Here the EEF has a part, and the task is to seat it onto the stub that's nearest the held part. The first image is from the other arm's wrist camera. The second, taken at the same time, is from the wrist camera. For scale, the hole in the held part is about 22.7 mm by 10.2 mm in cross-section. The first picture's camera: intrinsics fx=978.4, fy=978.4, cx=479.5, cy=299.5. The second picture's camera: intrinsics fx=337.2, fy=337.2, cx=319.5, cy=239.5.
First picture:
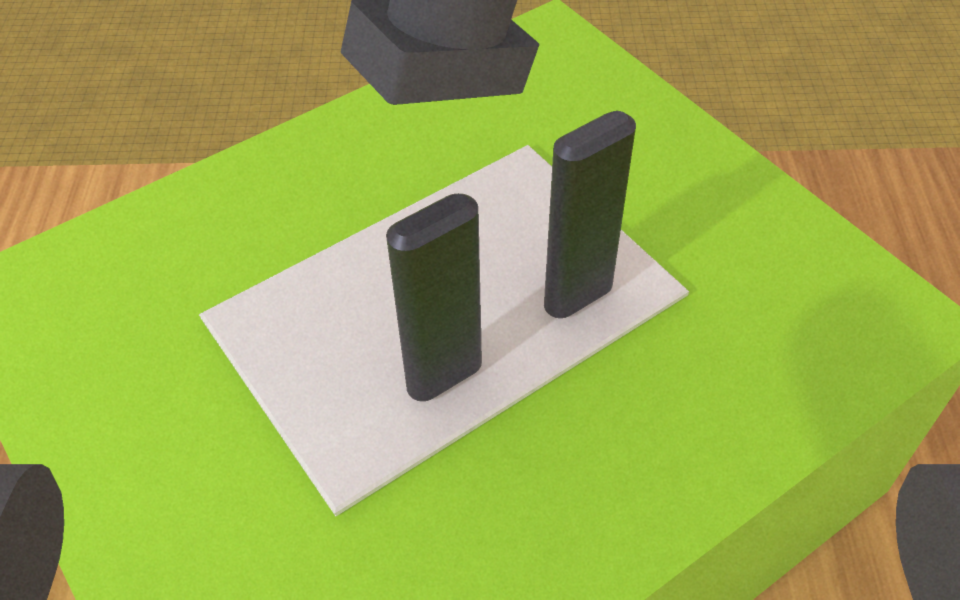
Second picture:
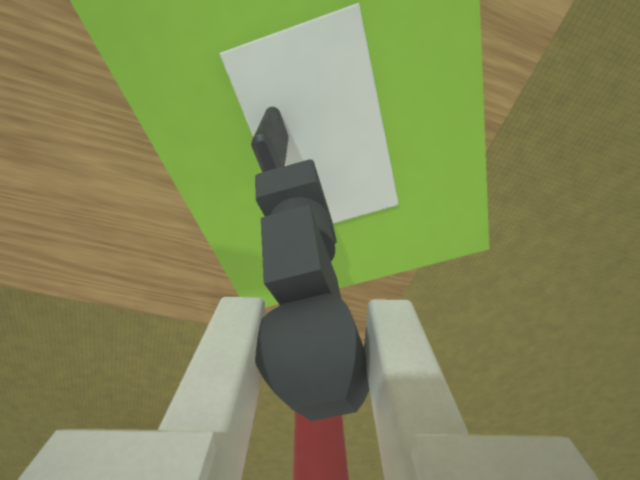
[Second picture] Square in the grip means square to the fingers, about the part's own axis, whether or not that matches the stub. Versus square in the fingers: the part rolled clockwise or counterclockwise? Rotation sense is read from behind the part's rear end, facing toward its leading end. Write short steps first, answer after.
Across its leading end, its midline runs from (270,207) to (323,193)
Square in the fingers, that would run from (269,202) to (324,197)
So it's rolled about 14° counterclockwise
So: Counterclockwise
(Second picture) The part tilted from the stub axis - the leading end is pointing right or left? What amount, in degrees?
Left, 10 deg
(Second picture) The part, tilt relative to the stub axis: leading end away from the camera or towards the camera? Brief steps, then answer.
Leading end at (297,200)
50 mm back along its center line: (316,340)
If it were straight, that would be at (293,298)
The difference has a component of 49.4 px away from the camera
At about 3.12 px/mm, that's 49.4 / 3.12 = 15.8 mm
Its rear end leans asin(15.8 / 50) = 18° that way, so its leading end points towards the camera
So: Towards
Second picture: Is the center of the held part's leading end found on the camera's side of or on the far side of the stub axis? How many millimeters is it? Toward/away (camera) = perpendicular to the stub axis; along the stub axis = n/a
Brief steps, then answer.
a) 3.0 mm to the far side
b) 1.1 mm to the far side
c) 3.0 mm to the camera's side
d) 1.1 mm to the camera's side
The second picture: leading end at (297,200), stub at (267,161)
The first picture: leading end at (433,73), stub at (432,214)
Let g be the gap along the axis, d the offset away from the second picture's camera, and s the offset to the right in the second picture
s ≈ 12.8 mm
In the second picture it looks 9.6 mm out along the axis: 0.34 g + 0.93 d - 0.13 s = 9.6
In the first picture it looks 26.7 mm out along the axis: 0.69 g + 0.03 d + 0.73 s = 26.7
Solving: g = 25.0 mm, d = 3.0 mm
So: a
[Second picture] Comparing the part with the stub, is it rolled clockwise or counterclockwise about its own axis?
Clockwise
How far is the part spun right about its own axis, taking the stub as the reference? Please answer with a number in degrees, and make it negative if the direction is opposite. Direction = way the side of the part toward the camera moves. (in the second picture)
2
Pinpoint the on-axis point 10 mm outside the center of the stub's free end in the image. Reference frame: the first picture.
(429,179)
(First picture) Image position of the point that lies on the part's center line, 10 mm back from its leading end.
(447,25)
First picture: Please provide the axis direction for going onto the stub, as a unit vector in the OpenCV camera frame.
[0.01, 0.62, 0.79]
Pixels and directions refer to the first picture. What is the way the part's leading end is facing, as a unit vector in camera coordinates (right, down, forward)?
[-0.28, 0.74, 0.61]
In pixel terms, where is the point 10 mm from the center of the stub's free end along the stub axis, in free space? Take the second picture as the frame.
(265,170)
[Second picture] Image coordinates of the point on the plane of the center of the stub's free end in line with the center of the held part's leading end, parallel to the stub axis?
(298,173)
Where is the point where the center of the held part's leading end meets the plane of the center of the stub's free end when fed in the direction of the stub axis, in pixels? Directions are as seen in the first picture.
(439,169)
